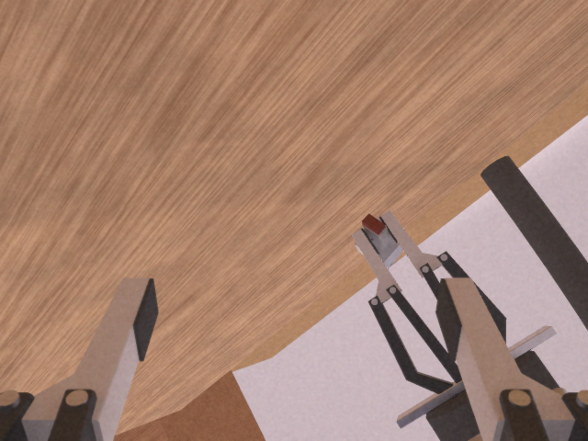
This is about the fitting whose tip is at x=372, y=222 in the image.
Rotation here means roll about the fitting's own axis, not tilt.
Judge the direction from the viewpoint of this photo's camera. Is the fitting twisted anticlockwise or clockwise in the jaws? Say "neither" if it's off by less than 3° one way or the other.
Anticlockwise
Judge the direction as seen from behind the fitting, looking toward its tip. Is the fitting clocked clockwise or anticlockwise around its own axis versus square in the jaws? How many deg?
19° clockwise
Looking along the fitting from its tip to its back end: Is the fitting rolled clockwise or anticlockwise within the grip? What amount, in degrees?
19° anticlockwise
